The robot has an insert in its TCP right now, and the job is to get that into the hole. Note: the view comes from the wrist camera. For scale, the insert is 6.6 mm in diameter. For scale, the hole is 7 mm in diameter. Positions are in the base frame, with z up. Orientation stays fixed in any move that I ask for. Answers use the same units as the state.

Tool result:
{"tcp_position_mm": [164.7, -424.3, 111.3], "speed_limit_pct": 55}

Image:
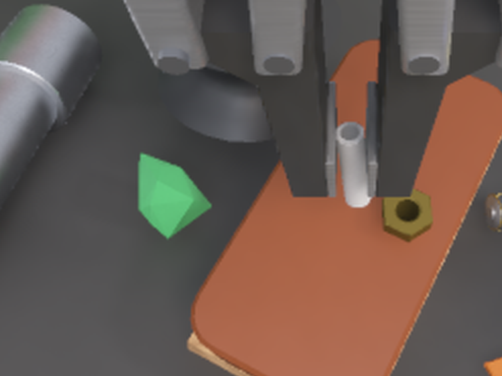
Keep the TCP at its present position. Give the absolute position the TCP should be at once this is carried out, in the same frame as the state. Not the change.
[164.7, -424.3, 111.3]
